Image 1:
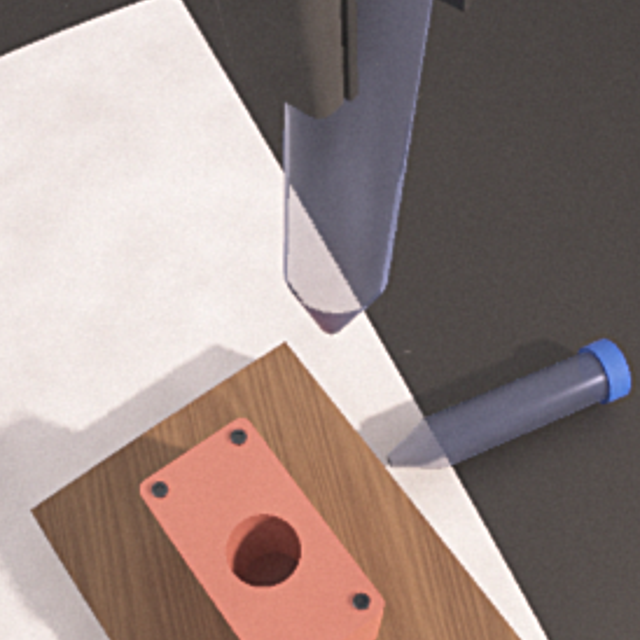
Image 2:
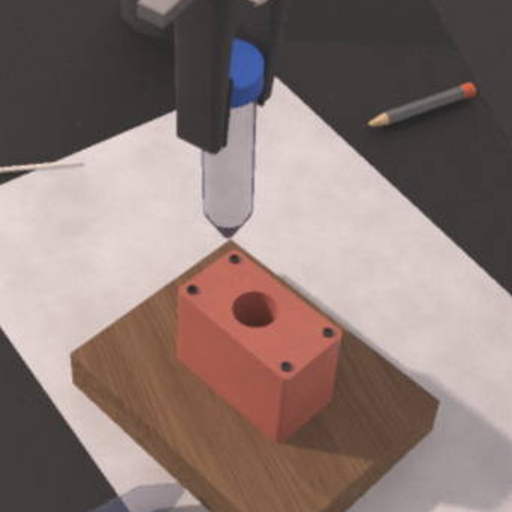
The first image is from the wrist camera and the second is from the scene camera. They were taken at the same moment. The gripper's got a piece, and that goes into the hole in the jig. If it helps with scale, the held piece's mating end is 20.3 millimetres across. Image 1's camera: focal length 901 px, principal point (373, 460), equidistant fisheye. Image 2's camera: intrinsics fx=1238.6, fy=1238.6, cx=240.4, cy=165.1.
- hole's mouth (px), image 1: (263, 550)
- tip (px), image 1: (331, 324)
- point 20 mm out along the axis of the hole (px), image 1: (257, 531)
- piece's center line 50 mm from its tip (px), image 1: (345, 151)
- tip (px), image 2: (227, 233)
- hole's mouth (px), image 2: (255, 309)
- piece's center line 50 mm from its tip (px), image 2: (228, 156)
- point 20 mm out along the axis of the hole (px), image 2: (257, 282)
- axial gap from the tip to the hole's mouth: 84.7 mm
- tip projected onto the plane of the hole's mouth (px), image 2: (221, 359)
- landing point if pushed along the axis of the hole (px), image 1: (334, 463)

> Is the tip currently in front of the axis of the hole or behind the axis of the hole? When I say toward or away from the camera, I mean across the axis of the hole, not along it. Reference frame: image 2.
in front

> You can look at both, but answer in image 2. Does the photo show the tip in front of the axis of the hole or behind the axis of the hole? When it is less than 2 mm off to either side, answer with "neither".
in front

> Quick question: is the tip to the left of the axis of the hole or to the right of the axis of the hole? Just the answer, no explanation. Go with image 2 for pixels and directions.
left

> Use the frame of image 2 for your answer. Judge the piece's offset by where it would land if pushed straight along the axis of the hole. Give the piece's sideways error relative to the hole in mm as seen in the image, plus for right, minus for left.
-14.2 mm

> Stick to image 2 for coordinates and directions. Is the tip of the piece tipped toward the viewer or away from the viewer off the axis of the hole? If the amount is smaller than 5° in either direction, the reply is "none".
away
